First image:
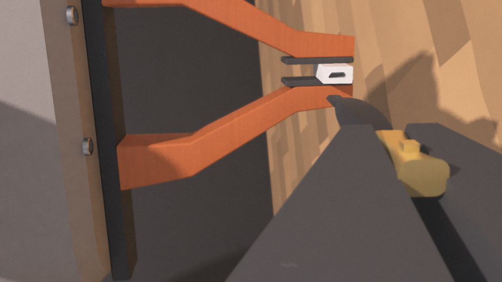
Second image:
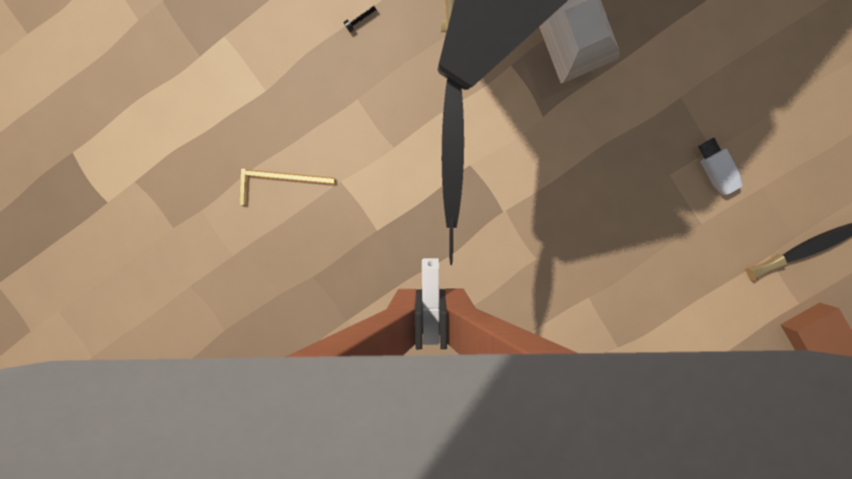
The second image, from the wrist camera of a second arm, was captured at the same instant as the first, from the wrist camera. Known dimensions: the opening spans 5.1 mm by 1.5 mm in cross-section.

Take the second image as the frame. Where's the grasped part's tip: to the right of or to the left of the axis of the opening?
right
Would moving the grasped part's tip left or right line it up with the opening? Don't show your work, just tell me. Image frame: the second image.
left
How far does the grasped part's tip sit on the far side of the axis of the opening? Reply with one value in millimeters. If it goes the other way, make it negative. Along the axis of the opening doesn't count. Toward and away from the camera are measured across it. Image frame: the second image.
-1
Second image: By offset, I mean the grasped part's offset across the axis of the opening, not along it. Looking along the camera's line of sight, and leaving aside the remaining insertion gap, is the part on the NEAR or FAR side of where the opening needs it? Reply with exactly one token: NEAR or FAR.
NEAR
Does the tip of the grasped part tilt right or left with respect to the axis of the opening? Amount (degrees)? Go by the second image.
left, 1°
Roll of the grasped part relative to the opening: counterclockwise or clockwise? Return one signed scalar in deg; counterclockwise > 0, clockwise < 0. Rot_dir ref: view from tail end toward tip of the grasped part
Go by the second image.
0
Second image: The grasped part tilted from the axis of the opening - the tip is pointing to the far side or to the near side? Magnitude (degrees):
near side, 1°
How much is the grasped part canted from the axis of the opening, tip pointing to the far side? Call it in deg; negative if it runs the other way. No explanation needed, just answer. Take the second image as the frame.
-1
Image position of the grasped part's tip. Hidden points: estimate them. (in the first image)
(332, 95)
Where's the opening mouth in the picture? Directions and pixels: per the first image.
(337, 75)
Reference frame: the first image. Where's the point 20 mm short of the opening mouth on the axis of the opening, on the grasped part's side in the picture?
(352, 84)
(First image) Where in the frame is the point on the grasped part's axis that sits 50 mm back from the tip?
(387, 145)
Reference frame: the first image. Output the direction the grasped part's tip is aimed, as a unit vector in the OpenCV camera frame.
[0.00, -0.27, 0.96]
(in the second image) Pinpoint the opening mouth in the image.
(430, 263)
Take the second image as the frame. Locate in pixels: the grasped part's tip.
(450, 264)
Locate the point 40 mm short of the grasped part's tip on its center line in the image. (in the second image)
(453, 113)
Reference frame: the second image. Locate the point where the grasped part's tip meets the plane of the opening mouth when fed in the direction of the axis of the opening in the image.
(450, 264)
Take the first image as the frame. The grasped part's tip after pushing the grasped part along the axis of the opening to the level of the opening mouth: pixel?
(332, 95)
